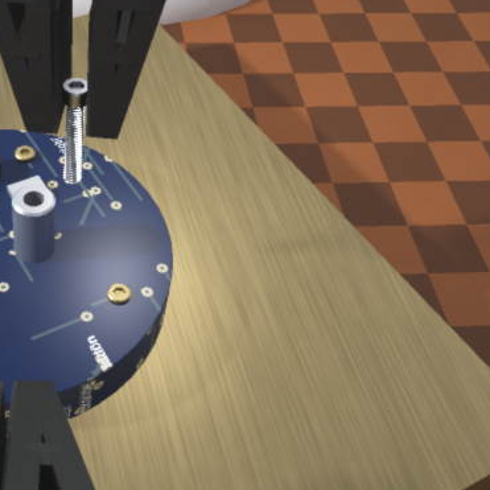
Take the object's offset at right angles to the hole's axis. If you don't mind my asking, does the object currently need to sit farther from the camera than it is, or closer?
closer

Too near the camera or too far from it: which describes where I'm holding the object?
Too far from it.

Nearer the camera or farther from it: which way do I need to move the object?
Nearer the camera.

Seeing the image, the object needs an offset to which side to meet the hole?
The left

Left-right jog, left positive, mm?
6.5 mm

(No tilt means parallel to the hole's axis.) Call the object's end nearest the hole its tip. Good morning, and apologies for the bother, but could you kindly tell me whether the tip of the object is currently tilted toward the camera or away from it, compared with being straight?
Toward

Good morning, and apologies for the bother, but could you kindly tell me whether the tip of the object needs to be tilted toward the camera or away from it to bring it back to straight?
Away
